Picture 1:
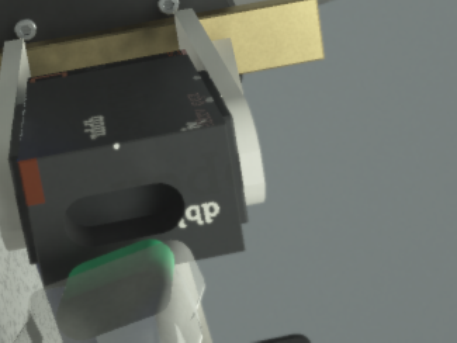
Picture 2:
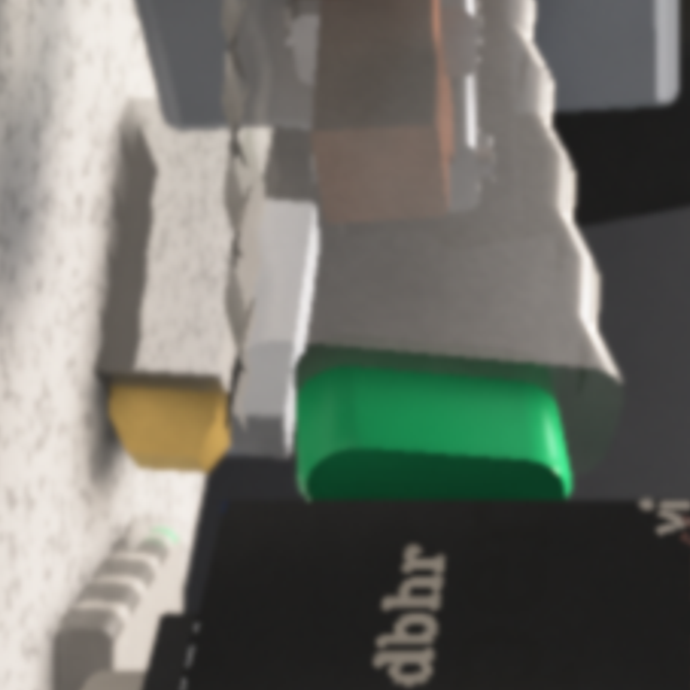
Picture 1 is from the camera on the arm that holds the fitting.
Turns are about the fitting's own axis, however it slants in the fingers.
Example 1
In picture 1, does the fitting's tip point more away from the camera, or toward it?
away
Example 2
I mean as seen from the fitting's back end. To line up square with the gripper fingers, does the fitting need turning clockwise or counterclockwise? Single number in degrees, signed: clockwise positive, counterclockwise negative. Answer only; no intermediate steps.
+15
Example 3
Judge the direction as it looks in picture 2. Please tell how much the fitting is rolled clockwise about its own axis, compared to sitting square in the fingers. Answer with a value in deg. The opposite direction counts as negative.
+15
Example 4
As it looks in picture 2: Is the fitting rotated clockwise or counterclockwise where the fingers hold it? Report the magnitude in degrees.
clockwise, 15 degrees
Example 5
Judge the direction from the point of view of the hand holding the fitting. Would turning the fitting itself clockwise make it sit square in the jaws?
yes
